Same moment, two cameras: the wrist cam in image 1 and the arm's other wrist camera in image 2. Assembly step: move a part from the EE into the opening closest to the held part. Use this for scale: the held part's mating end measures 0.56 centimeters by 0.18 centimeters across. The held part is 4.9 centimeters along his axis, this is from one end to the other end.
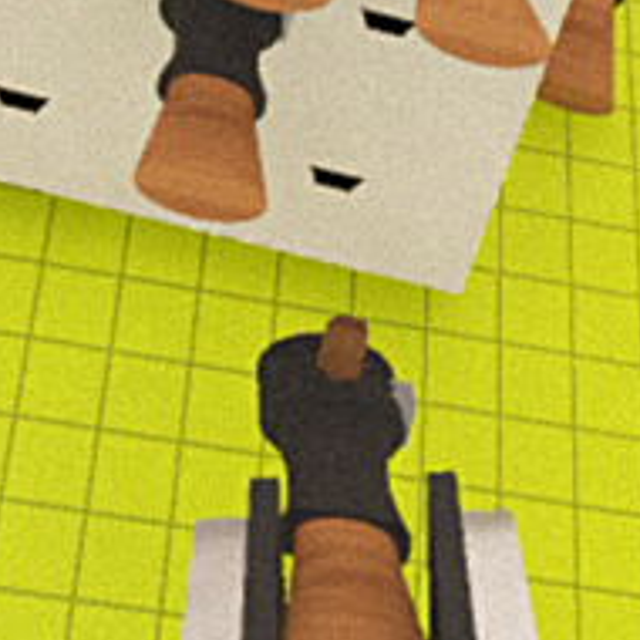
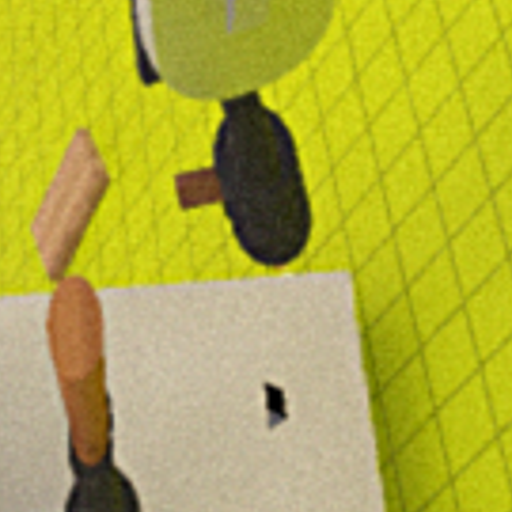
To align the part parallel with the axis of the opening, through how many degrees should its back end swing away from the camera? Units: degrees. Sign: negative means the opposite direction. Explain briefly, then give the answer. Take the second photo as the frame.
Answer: If it were straight, the part would be seen about 36° from end-on
It's seen about 36° from end-on
Its back end leans 36 - 36 = 0°
Final answer: 0

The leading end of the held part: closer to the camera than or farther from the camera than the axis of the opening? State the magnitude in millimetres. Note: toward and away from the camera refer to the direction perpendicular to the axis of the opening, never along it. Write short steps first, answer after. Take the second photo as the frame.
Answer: The second photo: leading end at (281, 254), opening at (276, 404)
The first photo: leading end at (322, 340), opening at (335, 180)
Let g be the gap along the axis, d the offset away from the second photo's camera, and s the offset to the right in the second photo
s ≈ 0.6 mm
In the second photo it looks 14.3 mm out along the axis: 0.53 g + 0.85 d = 14.3
In the first photo it looks -1.6 mm across the axis (right is positive): 0.92 d - 0.39 s = -1.6
Solving: g = 29.4 mm, d = -1.5 mm
Final answer: Closer, 1.5 mm

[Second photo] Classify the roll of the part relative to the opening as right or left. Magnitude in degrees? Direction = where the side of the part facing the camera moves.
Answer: Right, 4°

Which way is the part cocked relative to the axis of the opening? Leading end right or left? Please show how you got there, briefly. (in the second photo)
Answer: Leading end at (281, 254)
20 mm back along its center line: (247, 125)
If it were straight, that would be at (280, 122)
The difference has a component of 33.2 px left
At about 11.2 px/mm, that's 33.2 / 11.2 = 3.0 mm
Its back end leans asin(3.0 / 20) = 9° that way, so its leading end points right
Final answer: Right

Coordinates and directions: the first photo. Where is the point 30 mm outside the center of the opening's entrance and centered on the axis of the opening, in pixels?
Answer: (339, 343)

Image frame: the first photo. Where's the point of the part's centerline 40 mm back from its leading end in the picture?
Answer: (352, 605)

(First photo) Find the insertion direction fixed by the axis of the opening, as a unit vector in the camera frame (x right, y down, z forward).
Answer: [0.00, -0.38, 0.93]

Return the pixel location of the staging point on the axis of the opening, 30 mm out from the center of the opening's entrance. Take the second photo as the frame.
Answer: (274, 239)

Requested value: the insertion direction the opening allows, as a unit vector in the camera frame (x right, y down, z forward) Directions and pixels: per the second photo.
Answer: [0.05, 0.67, 0.74]

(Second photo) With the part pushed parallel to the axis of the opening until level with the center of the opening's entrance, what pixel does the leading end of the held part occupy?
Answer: (282, 416)

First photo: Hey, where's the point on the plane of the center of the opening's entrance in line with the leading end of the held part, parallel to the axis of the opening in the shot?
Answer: (320, 180)
